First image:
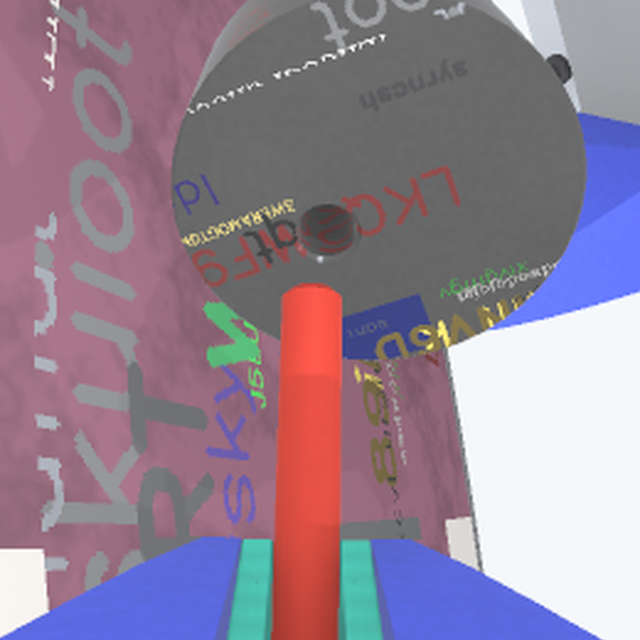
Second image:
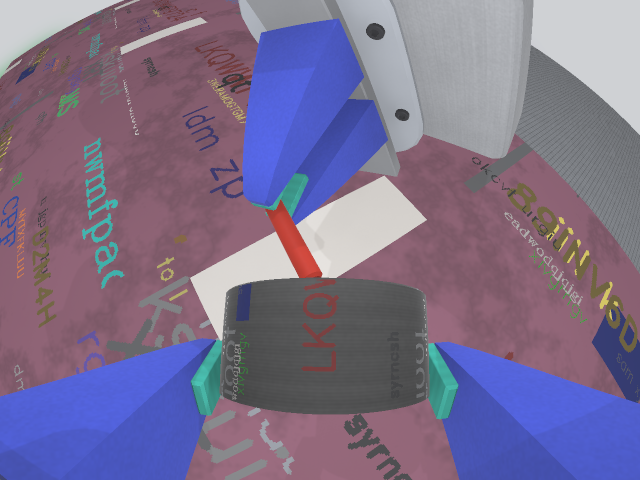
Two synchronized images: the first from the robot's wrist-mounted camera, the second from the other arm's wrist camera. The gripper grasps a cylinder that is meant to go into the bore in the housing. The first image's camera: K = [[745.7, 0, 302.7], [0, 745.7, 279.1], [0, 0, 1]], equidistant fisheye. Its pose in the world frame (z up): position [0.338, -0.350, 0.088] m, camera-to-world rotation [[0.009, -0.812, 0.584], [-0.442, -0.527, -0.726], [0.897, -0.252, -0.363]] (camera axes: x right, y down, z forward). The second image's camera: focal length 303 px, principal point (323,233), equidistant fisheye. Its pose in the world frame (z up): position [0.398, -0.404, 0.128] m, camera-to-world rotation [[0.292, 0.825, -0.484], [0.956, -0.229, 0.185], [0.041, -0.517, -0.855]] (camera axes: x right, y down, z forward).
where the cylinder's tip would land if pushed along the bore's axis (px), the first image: (312,253)
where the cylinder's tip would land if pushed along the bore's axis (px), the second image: (312,307)
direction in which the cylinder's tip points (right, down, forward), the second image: [0.44, 0.72, -0.53]
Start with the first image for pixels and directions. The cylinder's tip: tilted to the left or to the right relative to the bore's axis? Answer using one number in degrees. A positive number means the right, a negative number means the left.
1
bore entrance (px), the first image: (326,233)
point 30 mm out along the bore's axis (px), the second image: (322,182)
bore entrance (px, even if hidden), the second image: (319,306)
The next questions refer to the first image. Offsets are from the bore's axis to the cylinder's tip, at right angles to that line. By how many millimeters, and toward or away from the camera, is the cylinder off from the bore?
2 mm away from the camera.
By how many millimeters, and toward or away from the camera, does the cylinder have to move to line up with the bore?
2 mm toward the camera.
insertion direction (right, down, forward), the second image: [-0.02, 0.92, -0.39]
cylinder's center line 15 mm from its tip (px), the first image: (308,468)
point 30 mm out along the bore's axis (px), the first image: (333,504)
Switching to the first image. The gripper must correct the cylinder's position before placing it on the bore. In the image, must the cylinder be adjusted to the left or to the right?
To the right
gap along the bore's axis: 6 mm
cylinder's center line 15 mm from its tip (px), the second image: (287,231)
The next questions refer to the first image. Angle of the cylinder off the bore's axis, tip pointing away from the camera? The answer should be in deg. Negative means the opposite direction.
-30
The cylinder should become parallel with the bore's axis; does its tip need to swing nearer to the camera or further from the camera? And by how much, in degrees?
30° further
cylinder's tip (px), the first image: (312,291)
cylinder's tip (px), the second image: (313,281)
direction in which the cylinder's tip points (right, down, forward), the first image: [0.02, -0.91, 0.42]
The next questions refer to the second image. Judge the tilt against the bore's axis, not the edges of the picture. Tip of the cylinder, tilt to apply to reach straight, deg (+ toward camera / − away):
-14°
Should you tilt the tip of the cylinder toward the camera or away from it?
away
